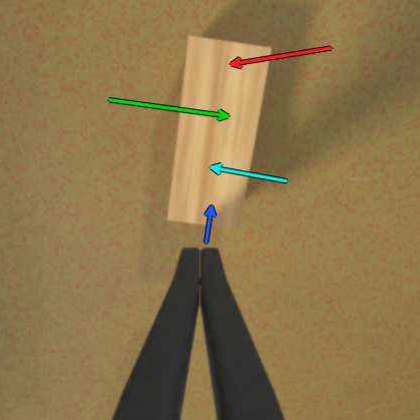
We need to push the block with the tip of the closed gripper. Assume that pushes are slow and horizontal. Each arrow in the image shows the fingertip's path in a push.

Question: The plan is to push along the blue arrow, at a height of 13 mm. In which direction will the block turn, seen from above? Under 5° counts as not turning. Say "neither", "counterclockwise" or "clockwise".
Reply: neither
